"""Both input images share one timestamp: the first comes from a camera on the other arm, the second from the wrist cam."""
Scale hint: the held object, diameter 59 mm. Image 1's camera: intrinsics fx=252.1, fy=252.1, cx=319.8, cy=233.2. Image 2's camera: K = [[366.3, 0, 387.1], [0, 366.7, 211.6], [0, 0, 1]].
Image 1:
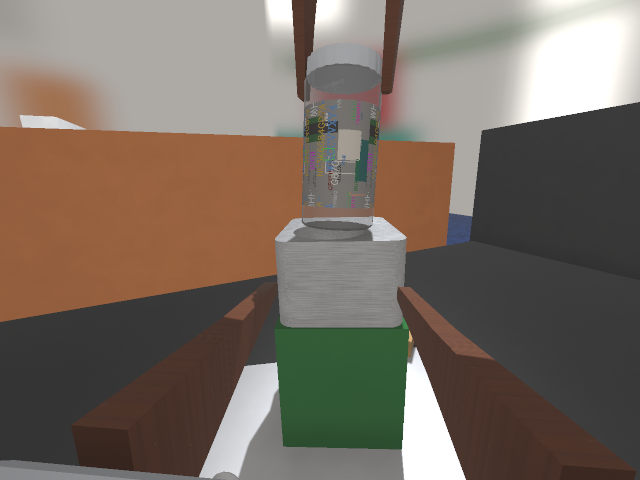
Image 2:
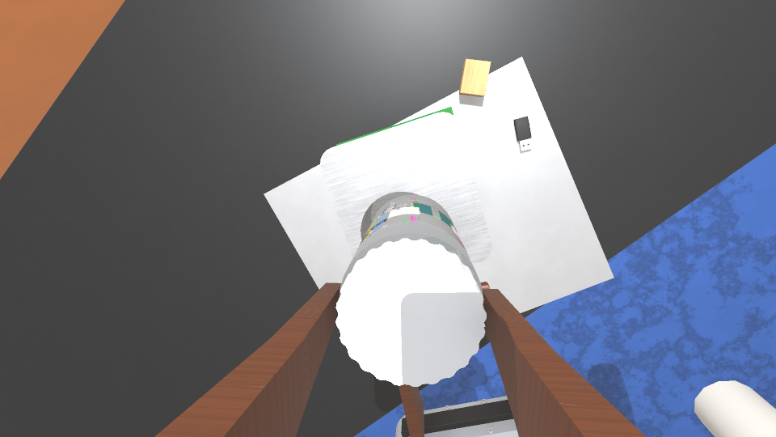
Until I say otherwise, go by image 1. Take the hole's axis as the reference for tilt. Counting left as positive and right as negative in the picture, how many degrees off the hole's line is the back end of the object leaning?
-3.3°
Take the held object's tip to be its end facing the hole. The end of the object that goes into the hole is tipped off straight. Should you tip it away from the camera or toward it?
away
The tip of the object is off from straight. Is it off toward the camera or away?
toward
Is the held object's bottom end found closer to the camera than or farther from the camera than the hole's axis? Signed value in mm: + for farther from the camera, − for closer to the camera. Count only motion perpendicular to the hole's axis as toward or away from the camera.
-2.3
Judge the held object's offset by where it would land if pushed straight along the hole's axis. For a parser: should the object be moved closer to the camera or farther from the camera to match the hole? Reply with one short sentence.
It should be moved farther from the camera.
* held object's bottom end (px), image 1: (336, 225)
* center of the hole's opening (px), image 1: (328, 230)
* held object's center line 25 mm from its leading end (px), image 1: (338, 195)
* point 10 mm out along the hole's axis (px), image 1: (328, 219)
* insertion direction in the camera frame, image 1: [0.03, 0.97, 0.22]
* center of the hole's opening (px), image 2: (402, 233)
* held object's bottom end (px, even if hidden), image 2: (411, 235)
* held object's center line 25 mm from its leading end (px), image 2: (411, 245)
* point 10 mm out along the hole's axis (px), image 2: (401, 237)
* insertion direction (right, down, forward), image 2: [0.11, -0.25, 0.96]
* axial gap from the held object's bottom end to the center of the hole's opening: 5.4 mm
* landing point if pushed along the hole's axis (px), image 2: (412, 233)
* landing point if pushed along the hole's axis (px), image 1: (336, 231)
